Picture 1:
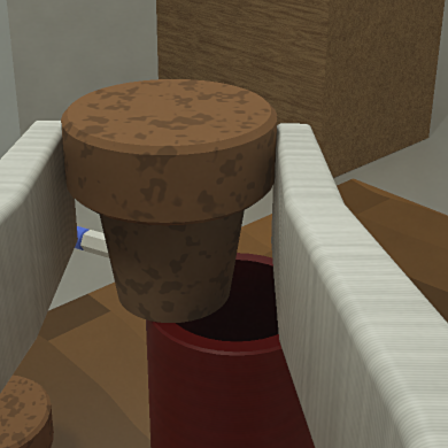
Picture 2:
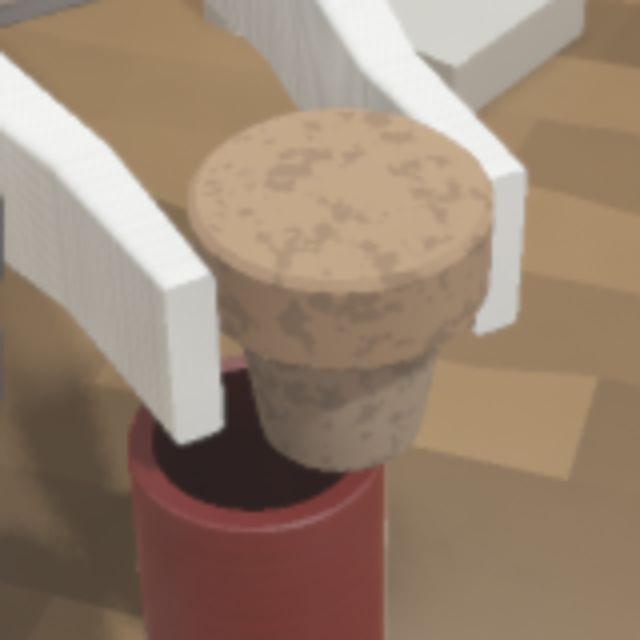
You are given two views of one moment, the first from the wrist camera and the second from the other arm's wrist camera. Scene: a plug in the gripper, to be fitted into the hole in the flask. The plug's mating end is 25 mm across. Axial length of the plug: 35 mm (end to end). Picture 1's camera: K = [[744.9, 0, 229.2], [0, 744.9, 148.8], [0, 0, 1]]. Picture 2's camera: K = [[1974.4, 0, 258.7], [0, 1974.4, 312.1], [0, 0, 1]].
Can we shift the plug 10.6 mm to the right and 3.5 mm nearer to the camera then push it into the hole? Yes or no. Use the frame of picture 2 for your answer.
No. That move goes the wrong way. Move the plug 10.6 mm to the left and 3.5 mm nearer to the camera. Then push it straight in.
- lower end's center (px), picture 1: [174, 289]
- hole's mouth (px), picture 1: [235, 296]
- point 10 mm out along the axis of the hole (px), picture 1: [235, 247]
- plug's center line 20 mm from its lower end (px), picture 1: [171, 189]
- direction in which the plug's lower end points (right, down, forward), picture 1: [-0.01, 0.93, 0.38]
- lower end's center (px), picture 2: [341, 414]
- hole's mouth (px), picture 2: [256, 436]
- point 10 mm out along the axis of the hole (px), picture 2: [253, 375]
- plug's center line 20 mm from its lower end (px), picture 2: [340, 289]
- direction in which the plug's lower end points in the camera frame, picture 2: [0.03, 0.77, 0.64]
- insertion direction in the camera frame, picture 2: [0.03, 0.77, 0.64]
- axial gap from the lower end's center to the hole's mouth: 0.2 mm
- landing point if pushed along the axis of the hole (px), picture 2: [341, 415]
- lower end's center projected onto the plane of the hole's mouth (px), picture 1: [174, 290]

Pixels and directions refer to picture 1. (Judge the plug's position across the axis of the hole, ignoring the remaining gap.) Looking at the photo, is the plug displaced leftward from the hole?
Yes

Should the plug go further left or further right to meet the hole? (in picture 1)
right

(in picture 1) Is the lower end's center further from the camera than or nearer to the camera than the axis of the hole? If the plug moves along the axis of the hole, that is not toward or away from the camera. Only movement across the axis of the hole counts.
further

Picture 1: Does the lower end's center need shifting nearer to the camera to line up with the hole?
yes
